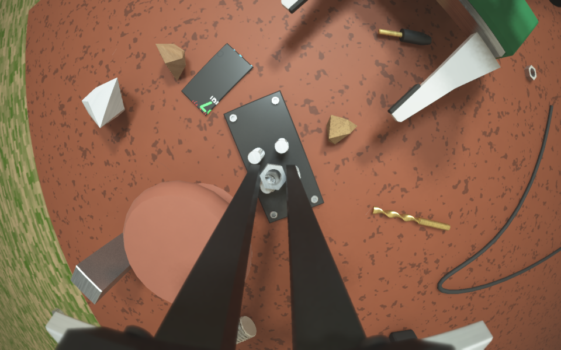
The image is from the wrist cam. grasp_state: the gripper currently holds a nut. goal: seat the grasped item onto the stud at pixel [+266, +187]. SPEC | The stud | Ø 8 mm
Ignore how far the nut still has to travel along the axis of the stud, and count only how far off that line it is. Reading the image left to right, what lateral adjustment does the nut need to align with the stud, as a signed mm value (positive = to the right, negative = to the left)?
-3.5 mm
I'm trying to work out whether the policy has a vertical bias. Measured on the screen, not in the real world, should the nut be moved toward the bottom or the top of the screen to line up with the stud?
Bottom
